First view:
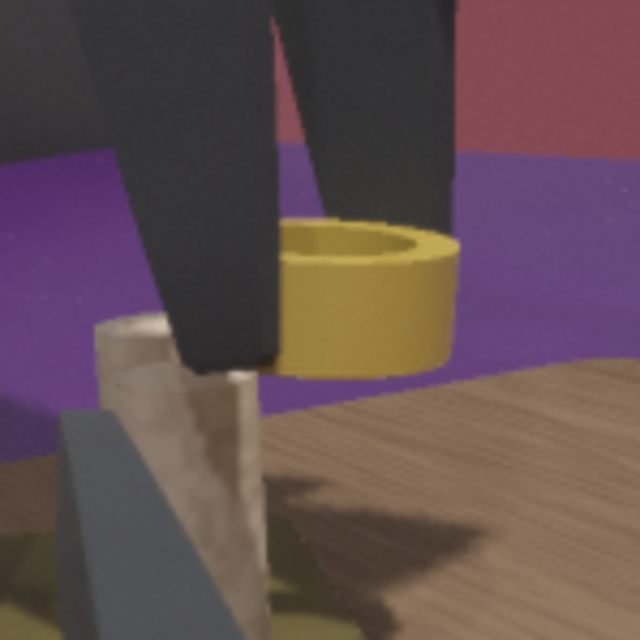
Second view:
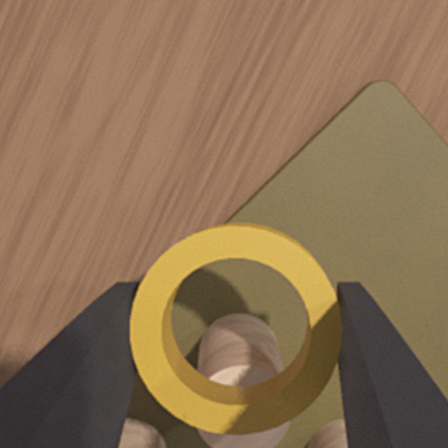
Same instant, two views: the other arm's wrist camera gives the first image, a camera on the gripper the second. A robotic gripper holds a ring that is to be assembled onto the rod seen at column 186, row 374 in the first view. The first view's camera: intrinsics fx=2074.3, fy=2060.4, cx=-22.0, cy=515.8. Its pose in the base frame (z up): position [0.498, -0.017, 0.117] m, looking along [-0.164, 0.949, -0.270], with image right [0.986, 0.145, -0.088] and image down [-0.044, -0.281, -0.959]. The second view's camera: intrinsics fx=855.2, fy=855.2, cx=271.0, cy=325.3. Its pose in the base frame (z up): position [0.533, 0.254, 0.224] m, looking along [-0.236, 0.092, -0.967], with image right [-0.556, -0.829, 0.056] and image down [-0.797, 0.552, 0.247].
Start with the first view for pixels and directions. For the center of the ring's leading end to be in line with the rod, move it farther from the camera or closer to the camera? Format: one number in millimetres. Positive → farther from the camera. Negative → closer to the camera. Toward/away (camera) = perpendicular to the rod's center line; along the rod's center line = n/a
12

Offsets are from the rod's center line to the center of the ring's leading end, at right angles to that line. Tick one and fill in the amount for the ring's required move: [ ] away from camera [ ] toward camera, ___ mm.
Away from camera, 12 mm

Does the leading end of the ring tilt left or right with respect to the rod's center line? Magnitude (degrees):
left, 6°

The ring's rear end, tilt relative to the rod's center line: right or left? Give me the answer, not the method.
right

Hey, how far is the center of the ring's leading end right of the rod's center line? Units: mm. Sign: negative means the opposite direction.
18

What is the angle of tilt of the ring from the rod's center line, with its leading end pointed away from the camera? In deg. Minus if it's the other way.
0
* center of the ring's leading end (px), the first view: (310, 349)
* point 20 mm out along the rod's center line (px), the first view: (178, 241)
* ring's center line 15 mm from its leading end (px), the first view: (317, 244)
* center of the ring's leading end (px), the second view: (239, 319)
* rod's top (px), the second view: (243, 412)
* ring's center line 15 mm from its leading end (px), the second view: (236, 332)
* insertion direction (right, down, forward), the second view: [-0.06, -0.25, 0.97]
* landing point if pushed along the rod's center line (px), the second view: (238, 313)
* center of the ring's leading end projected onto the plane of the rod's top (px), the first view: (312, 384)
